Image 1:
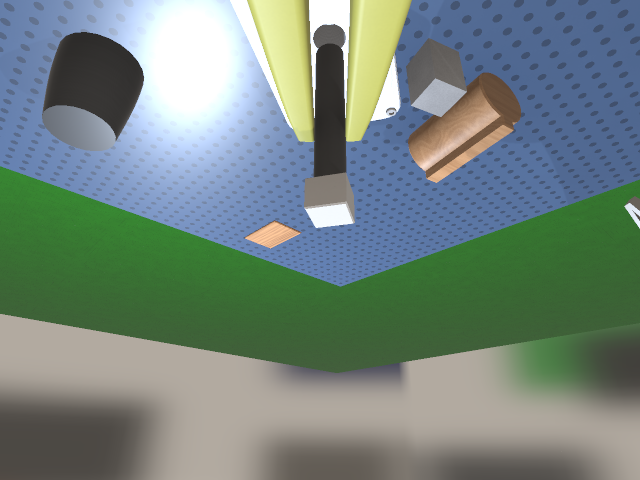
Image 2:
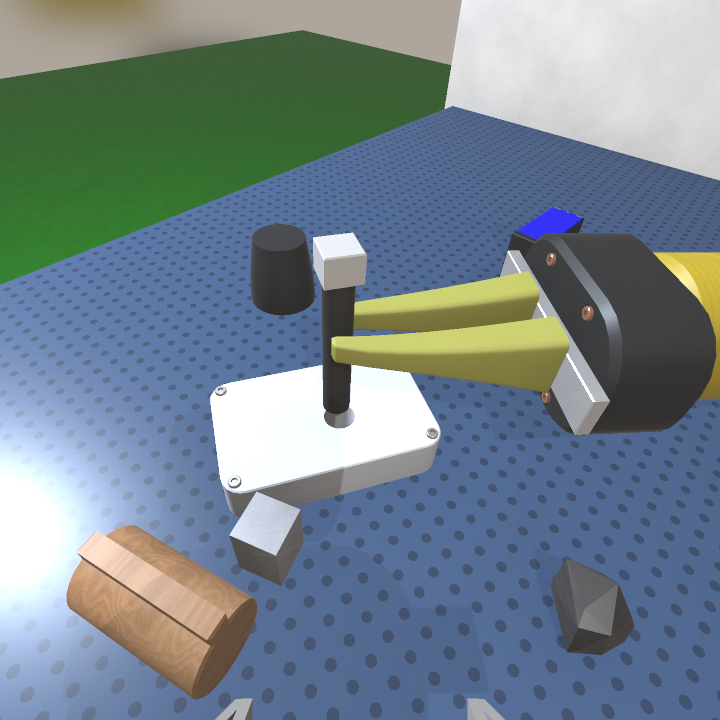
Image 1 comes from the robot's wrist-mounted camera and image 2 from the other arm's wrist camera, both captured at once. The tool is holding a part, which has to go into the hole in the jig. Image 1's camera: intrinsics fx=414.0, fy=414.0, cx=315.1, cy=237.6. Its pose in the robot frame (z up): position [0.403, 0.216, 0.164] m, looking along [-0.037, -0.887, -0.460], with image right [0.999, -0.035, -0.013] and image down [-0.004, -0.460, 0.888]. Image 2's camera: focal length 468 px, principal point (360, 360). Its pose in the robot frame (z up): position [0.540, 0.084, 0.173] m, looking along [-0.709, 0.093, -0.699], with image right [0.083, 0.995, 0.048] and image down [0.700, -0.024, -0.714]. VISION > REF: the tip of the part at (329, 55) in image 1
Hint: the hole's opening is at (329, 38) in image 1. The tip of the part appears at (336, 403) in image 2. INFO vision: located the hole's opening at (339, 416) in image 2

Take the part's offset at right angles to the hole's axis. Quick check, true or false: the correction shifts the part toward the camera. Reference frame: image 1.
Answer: True
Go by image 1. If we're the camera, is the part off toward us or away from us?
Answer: away from us
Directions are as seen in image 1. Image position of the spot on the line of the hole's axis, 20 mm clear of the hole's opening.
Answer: (329, 70)
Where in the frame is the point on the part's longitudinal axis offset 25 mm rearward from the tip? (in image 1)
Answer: (329, 97)
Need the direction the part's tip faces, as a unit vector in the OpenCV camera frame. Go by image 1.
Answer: [0.01, -0.89, 0.46]
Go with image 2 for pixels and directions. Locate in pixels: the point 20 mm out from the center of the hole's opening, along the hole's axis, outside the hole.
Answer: (340, 387)
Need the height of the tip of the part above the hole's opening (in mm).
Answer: 9.0 mm
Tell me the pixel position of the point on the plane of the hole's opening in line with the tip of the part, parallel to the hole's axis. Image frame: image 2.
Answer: (336, 416)
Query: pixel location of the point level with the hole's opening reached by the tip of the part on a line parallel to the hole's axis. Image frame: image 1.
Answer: (329, 41)
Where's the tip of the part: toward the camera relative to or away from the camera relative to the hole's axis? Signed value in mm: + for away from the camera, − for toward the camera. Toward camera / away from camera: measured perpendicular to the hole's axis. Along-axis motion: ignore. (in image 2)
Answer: -0.2
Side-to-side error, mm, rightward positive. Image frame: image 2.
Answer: -1.6 mm
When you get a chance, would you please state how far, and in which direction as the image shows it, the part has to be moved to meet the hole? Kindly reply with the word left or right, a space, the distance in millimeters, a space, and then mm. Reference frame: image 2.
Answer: right 1.6 mm
